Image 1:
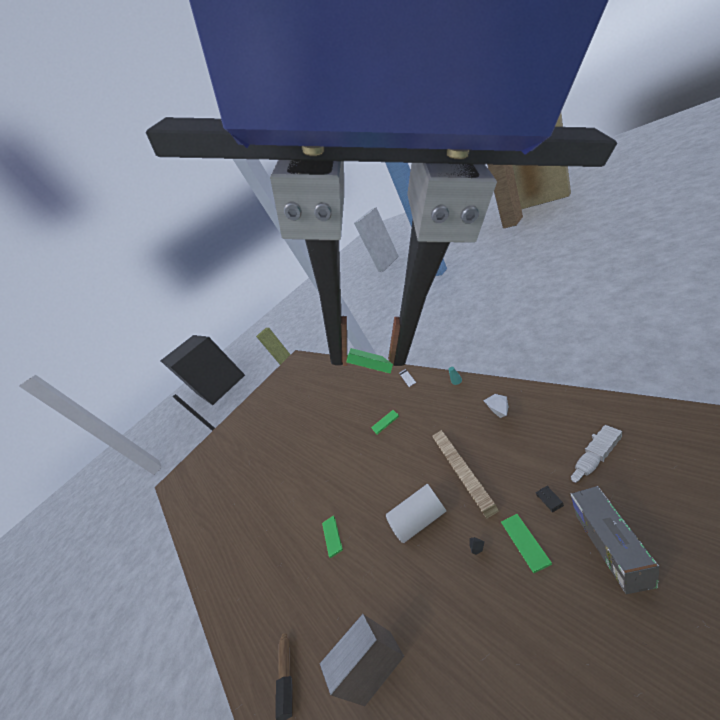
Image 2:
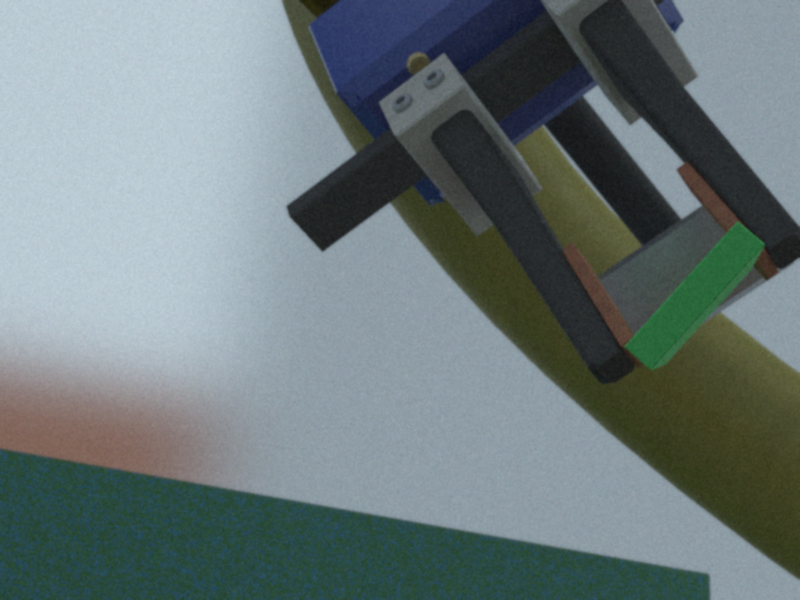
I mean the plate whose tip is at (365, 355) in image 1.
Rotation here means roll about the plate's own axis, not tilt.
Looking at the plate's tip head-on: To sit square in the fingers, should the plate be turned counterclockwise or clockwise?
Clockwise
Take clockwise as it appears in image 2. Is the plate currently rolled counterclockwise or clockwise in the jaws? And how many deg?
14° counterclockwise
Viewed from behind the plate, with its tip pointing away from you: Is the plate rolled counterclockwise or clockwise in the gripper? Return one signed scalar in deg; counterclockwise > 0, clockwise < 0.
-14
